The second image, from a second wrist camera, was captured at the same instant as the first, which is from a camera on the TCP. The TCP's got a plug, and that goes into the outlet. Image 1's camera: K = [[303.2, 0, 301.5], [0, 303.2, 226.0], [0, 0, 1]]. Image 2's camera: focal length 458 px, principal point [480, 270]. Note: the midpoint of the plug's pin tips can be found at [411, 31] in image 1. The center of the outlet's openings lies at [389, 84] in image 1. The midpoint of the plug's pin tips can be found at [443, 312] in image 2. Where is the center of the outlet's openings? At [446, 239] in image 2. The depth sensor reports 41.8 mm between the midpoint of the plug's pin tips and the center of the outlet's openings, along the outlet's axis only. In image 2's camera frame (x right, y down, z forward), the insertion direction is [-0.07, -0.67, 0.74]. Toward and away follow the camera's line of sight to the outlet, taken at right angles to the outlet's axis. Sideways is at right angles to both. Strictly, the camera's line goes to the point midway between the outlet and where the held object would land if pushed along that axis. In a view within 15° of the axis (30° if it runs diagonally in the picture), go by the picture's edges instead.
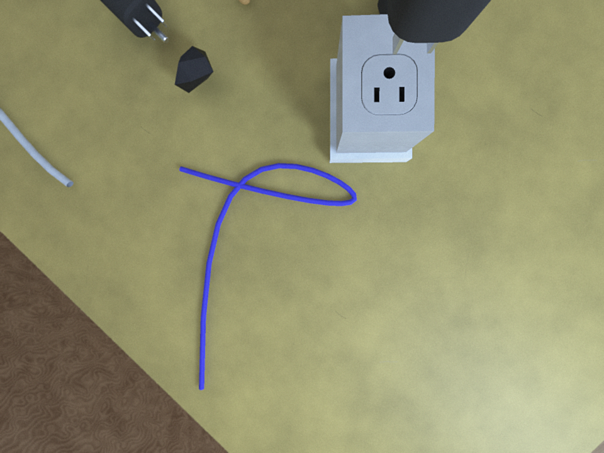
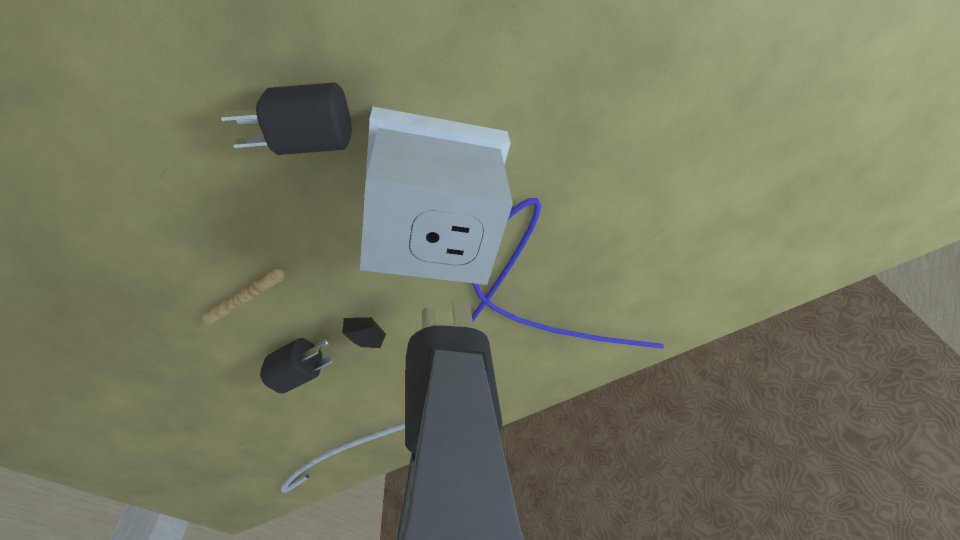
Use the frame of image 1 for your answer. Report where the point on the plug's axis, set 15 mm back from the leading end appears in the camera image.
[426, 5]
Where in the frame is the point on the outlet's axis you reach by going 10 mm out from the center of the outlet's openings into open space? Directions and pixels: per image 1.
[394, 75]
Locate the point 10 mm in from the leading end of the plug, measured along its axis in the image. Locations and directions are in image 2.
[445, 332]
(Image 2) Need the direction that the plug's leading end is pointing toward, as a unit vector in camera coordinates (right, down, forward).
[-0.11, -0.67, 0.73]
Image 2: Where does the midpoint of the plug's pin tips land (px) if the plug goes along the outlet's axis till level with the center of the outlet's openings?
[443, 242]
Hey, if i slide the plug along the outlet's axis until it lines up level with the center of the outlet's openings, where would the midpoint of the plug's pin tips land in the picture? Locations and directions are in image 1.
[386, 82]
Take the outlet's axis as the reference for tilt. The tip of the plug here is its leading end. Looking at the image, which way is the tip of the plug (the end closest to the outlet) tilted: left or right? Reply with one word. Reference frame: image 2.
left
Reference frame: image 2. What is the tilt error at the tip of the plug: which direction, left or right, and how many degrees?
Left, 3°
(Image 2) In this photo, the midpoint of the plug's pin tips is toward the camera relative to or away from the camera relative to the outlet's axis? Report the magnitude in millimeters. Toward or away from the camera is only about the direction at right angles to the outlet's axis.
Away, 1.4 mm
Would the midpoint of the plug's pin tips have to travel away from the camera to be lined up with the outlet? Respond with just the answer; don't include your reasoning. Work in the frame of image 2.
No
